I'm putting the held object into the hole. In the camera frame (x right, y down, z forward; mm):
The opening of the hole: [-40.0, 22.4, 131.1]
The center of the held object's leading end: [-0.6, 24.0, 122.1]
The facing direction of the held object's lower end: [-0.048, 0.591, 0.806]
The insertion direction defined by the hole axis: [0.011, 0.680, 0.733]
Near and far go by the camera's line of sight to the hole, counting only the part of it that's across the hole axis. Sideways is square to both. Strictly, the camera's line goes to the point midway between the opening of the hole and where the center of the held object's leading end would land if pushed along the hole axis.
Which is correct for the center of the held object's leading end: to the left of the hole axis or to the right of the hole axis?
Right
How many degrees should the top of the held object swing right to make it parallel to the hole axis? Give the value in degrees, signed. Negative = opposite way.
-1
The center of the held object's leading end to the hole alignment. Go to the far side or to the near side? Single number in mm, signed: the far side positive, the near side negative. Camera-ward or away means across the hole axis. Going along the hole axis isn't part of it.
18.7
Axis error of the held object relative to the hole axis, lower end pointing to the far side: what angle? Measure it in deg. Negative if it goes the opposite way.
7
